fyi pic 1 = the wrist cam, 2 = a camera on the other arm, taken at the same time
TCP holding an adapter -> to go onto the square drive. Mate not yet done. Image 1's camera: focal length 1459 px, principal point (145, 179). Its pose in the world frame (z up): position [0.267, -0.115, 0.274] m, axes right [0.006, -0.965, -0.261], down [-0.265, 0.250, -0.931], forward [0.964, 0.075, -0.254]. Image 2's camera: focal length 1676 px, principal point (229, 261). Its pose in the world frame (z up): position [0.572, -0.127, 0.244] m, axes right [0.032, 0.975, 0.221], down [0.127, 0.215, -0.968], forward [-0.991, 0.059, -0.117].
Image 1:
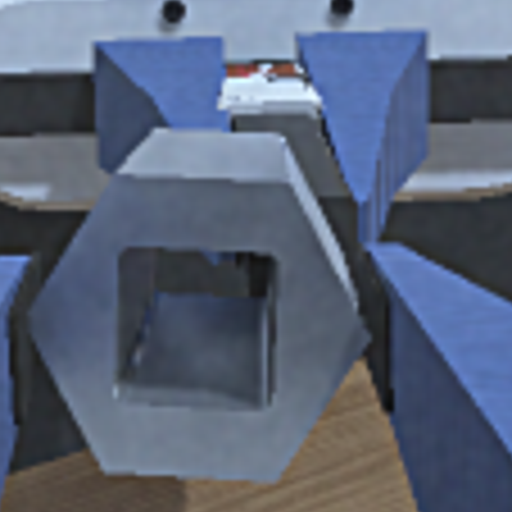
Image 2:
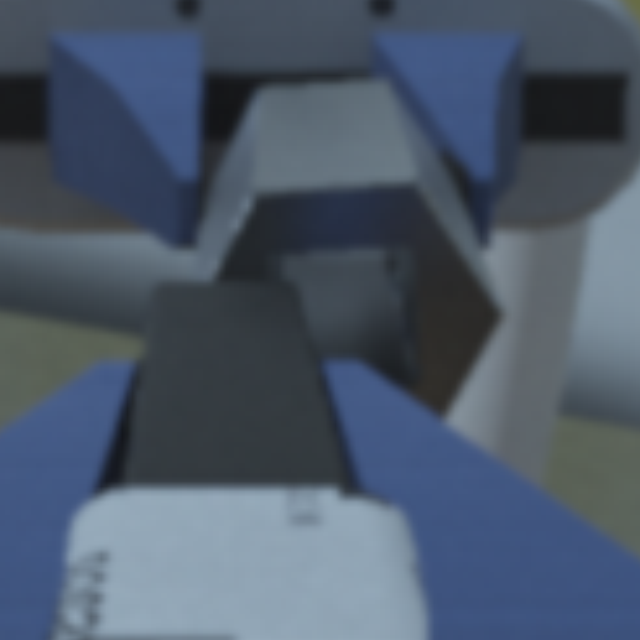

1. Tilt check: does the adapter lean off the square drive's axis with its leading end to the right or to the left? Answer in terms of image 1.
Right
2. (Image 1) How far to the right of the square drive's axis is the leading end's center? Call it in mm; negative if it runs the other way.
-10
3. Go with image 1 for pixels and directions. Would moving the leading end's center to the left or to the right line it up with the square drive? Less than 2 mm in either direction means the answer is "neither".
Right
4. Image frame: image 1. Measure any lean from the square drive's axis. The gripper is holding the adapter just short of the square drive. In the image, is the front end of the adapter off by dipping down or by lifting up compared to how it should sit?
down
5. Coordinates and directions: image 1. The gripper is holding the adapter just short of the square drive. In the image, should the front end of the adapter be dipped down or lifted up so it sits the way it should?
up
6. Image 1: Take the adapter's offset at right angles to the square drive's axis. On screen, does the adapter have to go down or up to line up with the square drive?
Down
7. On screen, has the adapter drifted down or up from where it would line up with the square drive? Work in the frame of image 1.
Up
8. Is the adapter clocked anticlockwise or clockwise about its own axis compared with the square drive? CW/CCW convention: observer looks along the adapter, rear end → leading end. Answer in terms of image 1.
Clockwise
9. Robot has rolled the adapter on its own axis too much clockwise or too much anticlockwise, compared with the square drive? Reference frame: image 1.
clockwise
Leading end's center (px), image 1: (213, 239)
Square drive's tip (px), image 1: (303, 252)
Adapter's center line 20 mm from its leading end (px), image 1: (207, 269)
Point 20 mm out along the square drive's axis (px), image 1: (318, 301)
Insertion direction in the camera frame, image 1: [0.03, -0.20, 0.98]
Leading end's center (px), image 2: (343, 323)
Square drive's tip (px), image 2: (225, 353)
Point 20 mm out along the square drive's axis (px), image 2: (222, 303)
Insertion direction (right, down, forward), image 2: [0.01, 0.19, -0.98]
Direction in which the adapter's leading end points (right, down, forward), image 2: [-0.03, 0.28, -0.96]
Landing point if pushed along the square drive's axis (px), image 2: (344, 327)
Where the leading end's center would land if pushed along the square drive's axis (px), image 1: (213, 235)
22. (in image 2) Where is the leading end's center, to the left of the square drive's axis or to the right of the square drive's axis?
Right
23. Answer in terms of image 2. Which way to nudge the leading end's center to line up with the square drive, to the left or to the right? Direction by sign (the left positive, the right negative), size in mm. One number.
10
